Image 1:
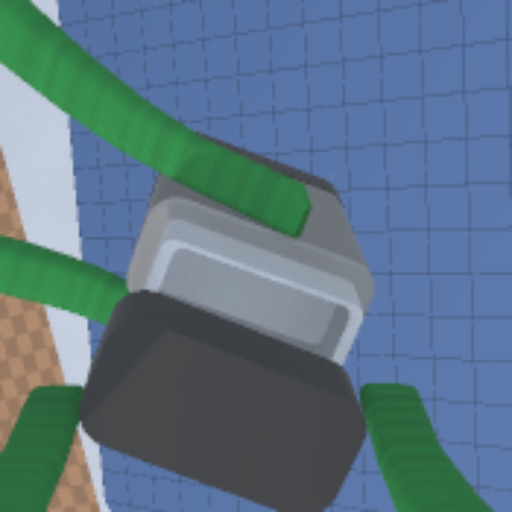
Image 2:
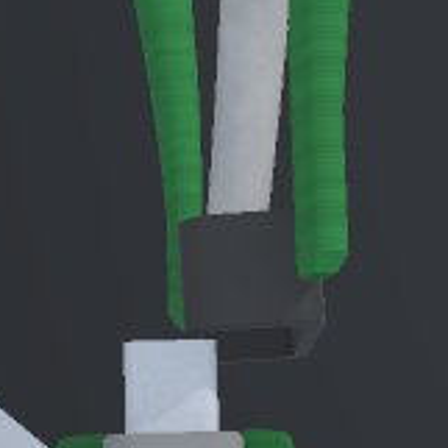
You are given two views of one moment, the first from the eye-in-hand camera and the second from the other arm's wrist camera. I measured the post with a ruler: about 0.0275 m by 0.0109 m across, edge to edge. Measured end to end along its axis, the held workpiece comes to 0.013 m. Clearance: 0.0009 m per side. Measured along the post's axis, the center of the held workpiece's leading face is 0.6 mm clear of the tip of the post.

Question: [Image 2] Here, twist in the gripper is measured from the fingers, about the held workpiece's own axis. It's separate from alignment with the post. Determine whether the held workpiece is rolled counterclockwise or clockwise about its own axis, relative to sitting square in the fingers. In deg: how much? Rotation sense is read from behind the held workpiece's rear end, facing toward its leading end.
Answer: Clockwise, 23 degrees
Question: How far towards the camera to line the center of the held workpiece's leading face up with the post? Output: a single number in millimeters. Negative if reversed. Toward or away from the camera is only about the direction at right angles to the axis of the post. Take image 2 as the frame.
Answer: 0
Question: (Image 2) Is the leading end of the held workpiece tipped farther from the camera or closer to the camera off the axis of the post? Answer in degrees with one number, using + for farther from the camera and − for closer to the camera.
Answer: -1
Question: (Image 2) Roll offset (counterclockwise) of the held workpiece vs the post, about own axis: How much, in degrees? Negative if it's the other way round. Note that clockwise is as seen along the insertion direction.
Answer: -2
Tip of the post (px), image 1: (251, 311)
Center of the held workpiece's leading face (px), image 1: (220, 382)
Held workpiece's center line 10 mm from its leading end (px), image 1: (222, 411)
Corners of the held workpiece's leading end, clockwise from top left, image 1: (125, 278), (363, 372), (310, 479), (79, 392)
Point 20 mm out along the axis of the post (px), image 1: (255, 368)
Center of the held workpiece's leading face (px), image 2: (251, 346)
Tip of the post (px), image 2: (171, 353)
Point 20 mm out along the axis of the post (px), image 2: (167, 202)
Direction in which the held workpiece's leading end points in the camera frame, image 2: [0.06, 0.99, -0.10]
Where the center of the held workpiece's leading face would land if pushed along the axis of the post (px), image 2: (251, 351)
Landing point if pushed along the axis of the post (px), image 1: (220, 380)
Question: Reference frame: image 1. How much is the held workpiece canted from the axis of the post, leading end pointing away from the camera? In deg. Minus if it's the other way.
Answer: 1
